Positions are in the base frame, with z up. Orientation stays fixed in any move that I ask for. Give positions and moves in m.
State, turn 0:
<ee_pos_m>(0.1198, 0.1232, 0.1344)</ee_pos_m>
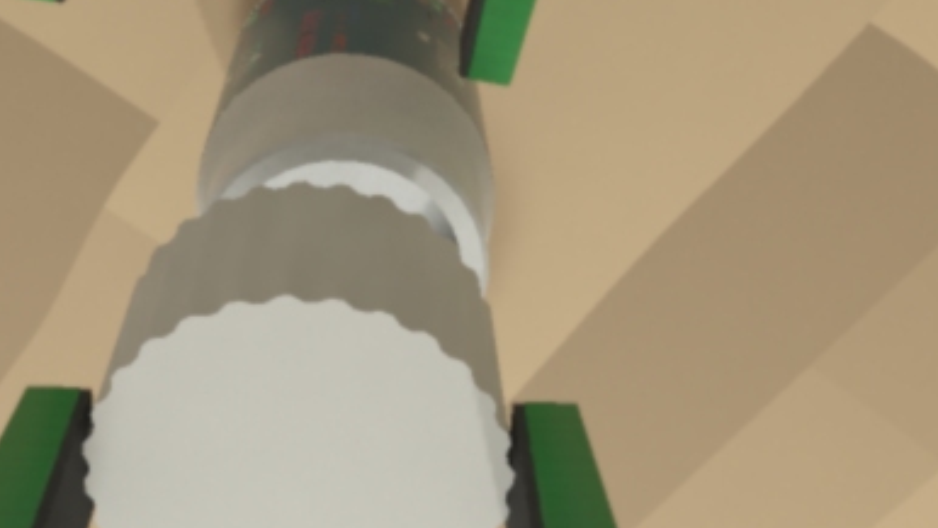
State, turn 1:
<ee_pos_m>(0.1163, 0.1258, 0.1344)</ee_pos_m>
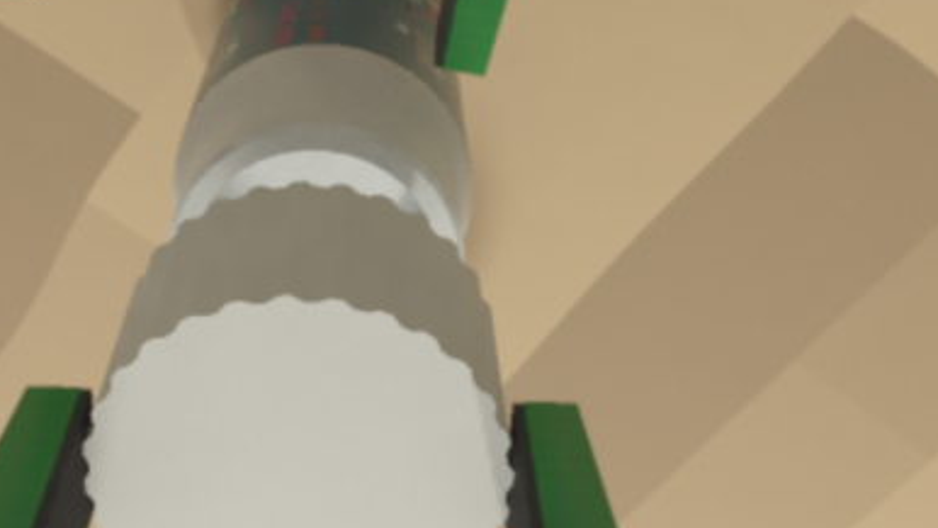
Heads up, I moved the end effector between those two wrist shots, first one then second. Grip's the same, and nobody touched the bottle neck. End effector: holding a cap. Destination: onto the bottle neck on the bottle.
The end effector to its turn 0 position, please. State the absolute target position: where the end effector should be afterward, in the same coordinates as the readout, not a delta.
(0.1198, 0.1232, 0.1344)
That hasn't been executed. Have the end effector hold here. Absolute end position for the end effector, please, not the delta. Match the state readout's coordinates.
(0.1163, 0.1258, 0.1344)
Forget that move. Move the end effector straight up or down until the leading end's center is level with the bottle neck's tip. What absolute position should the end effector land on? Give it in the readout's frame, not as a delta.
(0.1163, 0.1258, 0.1100)
